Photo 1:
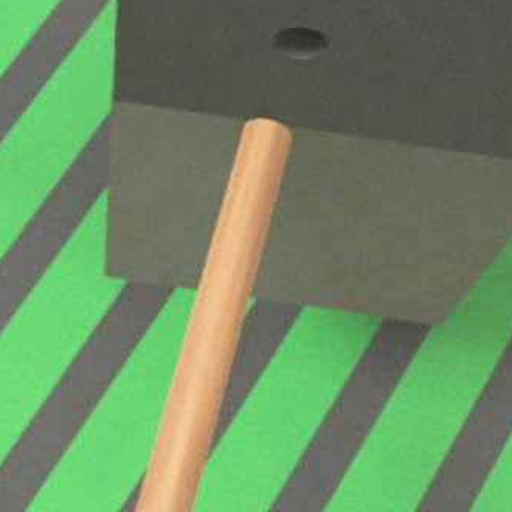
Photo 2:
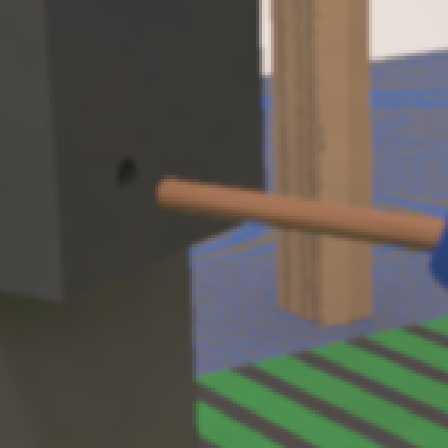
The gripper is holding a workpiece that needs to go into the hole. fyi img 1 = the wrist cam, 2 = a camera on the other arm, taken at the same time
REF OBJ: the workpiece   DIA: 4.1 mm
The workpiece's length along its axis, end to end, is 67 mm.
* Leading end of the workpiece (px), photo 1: [268, 132]
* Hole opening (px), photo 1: [301, 43]
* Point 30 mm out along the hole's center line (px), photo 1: [264, 376]
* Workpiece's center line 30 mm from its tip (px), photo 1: [176, 466]
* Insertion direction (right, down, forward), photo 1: [0.13, -0.93, 0.35]
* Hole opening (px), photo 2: [126, 174]
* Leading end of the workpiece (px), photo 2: [167, 194]
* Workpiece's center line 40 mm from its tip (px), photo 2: [414, 233]
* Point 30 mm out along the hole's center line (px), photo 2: [314, 195]
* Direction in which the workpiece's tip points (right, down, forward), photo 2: [-0.70, -0.13, 0.71]
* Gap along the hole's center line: 8 mm
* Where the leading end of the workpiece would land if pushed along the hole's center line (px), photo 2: [120, 188]
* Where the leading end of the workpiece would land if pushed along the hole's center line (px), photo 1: [277, 50]
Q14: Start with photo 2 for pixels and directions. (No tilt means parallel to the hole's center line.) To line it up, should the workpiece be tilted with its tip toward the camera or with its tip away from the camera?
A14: Tilt it 8° with its tip toward the camera.
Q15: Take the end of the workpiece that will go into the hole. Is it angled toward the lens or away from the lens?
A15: Away from the lens
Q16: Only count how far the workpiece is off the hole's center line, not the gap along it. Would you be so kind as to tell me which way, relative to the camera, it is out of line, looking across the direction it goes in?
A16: Toward the camera
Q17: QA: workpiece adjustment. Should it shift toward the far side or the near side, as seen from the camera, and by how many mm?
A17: Far side, 1 mm
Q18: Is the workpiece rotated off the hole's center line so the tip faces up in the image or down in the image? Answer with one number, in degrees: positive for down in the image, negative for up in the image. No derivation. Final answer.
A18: -1
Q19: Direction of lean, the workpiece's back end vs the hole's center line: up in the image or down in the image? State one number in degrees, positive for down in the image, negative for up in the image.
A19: +1
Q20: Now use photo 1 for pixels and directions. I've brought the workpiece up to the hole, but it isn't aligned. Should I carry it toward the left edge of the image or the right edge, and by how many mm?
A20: The right edge, 2 mm
